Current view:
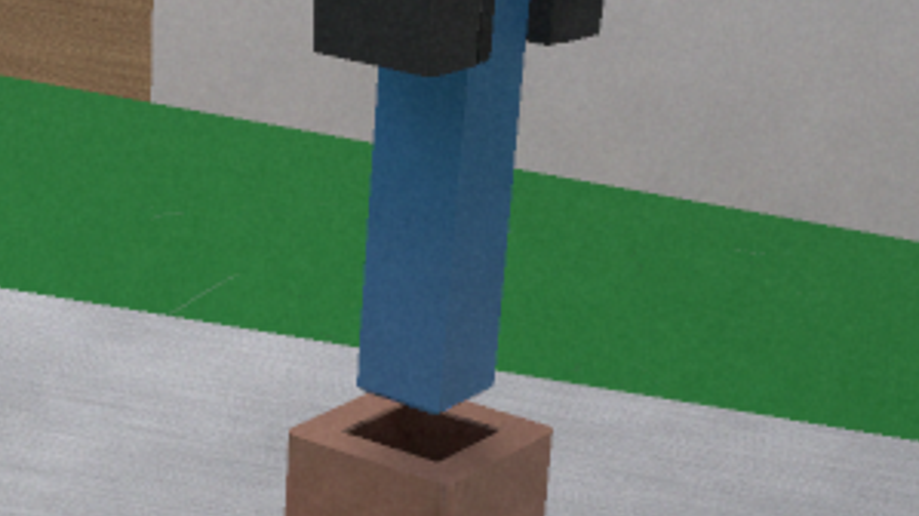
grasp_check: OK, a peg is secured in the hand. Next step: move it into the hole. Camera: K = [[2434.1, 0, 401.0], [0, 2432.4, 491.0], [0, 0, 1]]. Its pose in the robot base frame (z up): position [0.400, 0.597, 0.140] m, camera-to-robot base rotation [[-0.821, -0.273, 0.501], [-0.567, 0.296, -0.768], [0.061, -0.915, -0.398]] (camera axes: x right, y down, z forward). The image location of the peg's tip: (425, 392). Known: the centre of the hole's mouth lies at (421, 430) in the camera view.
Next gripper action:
It's lined up and straight, so guide it straight in.

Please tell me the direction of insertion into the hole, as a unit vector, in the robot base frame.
[0.00, 0.00, -1.00]

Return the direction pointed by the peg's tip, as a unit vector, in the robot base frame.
[0.01, 0.00, -1.00]

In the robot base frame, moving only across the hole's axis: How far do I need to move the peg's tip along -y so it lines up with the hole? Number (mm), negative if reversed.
0.0

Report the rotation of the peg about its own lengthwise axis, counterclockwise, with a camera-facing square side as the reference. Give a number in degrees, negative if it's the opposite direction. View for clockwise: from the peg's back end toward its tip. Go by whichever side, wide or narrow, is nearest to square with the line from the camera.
-32

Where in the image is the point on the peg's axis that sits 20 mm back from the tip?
(441, 194)

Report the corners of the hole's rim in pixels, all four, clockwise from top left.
(343, 431), (407, 401), (499, 429), (437, 461)

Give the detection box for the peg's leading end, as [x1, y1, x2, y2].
[365, 369, 484, 415]

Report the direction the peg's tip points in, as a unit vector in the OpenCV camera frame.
[-0.07, 0.91, 0.40]

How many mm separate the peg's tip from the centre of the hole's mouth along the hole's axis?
4.0 mm

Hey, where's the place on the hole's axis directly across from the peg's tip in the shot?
(424, 391)

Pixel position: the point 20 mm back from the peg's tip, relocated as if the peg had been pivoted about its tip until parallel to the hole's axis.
(438, 194)

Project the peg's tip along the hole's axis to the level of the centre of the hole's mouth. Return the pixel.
(422, 430)

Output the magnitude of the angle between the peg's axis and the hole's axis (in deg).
1 degree
